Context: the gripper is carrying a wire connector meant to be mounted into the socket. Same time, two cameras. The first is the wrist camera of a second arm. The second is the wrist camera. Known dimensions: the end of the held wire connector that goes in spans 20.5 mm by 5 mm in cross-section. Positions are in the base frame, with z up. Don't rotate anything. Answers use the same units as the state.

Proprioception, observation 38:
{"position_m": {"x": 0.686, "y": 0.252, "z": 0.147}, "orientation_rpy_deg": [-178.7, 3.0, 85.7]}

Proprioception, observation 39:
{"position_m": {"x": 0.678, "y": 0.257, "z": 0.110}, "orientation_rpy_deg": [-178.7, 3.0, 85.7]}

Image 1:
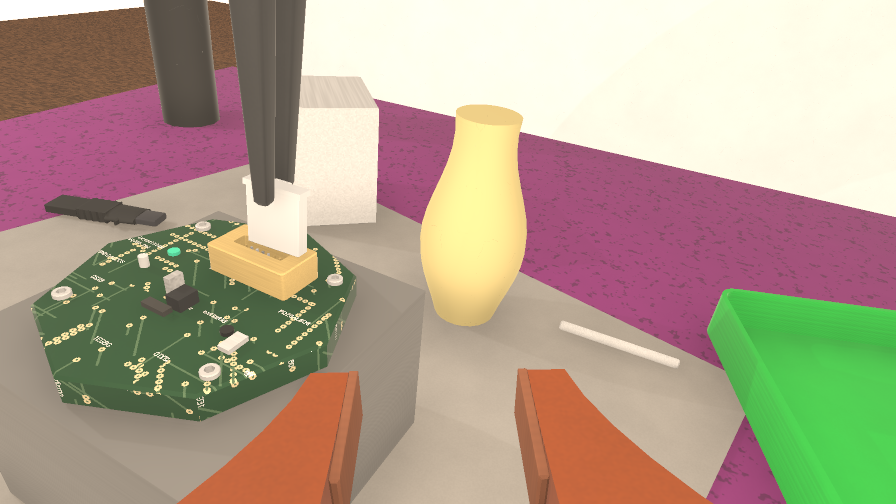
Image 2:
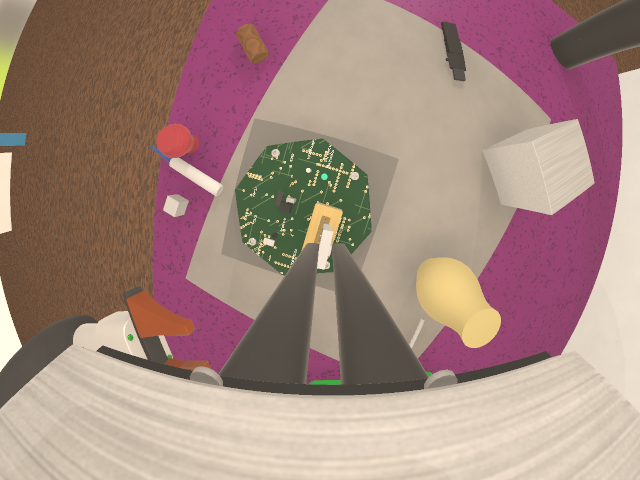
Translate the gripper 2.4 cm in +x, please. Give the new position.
{"x": 0.702, "y": 0.257, "z": 0.110}
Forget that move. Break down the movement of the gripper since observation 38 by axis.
{"x": -0.008, "y": 0.005, "z": -0.037}
